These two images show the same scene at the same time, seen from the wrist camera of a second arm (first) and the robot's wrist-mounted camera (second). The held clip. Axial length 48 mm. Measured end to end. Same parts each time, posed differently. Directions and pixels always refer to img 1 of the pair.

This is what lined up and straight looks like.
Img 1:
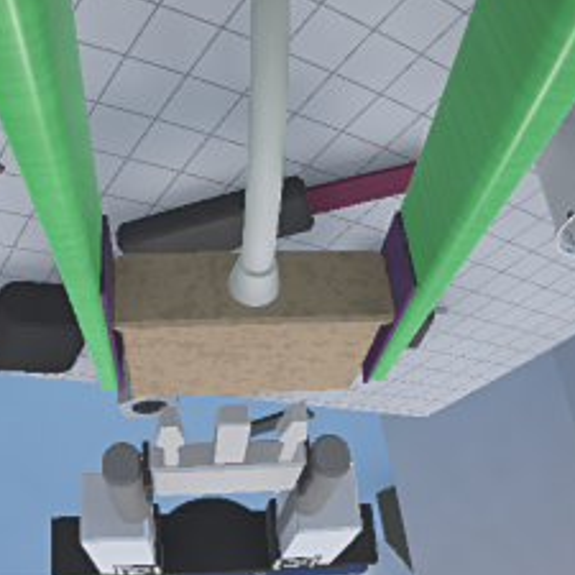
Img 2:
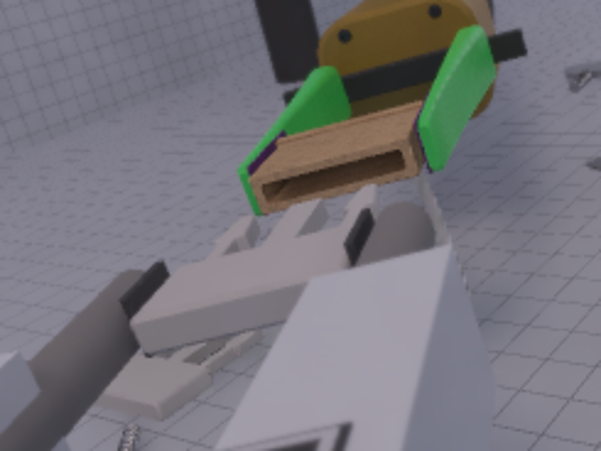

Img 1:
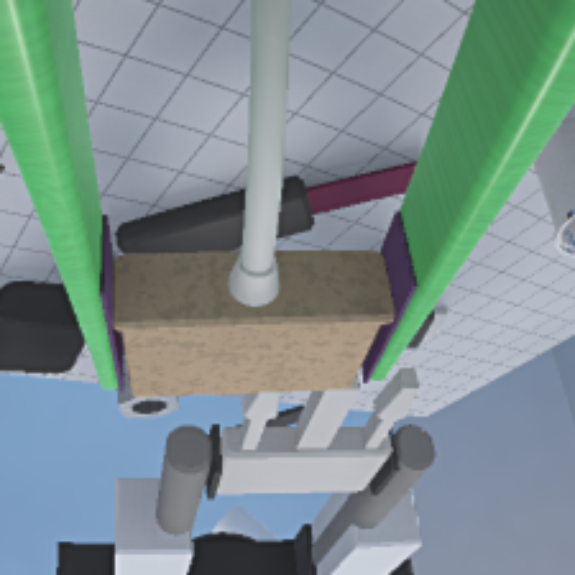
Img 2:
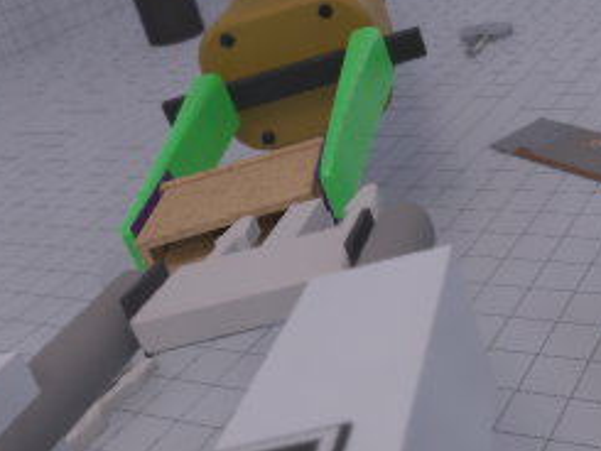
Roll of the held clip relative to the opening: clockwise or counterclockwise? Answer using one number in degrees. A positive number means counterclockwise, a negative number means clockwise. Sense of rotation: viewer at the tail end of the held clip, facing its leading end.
0
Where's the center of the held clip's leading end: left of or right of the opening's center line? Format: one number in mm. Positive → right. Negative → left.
18.8
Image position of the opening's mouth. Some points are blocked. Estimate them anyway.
[241, 369]
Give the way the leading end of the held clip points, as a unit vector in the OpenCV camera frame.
[0.13, -0.52, -0.84]

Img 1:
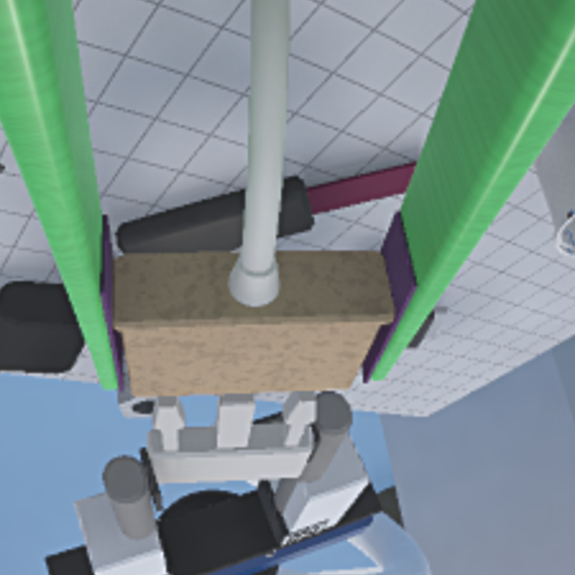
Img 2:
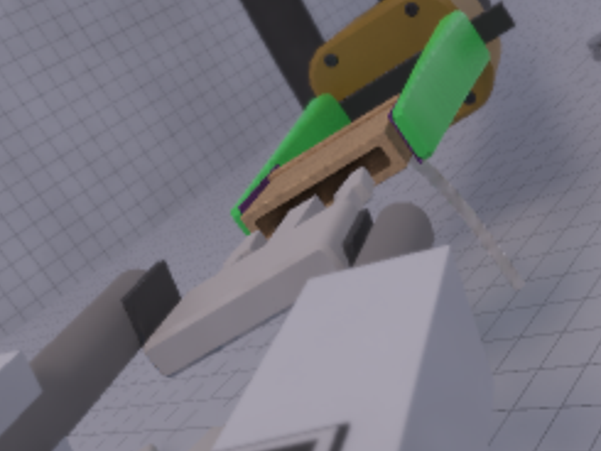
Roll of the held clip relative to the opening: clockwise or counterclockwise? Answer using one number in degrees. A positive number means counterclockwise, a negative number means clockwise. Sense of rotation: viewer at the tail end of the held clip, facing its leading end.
0
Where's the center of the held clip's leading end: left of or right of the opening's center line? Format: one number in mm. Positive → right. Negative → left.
0.0
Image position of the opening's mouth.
[241, 369]
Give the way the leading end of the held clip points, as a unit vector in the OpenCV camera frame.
[0.03, -0.42, -0.91]
